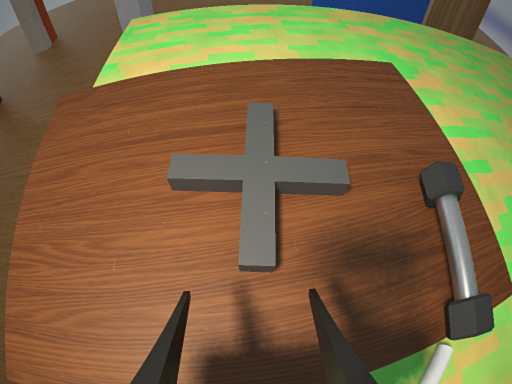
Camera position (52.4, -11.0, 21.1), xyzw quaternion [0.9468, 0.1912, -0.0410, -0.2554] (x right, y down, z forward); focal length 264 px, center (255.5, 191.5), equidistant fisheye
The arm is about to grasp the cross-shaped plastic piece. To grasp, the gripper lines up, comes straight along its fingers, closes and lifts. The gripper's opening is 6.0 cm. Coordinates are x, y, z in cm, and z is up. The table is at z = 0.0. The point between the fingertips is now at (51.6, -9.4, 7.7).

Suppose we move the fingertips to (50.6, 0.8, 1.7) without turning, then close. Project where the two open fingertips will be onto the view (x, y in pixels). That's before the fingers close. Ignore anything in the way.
(249, 188) and (318, 187)

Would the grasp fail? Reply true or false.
true

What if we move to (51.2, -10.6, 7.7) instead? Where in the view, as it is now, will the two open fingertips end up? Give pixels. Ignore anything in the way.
(172, 310) and (292, 310)

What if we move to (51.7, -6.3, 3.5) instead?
(224, 262) and (311, 260)

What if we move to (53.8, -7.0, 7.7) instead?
(246, 270) and (357, 263)

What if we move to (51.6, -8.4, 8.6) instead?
(193, 273) and (317, 270)
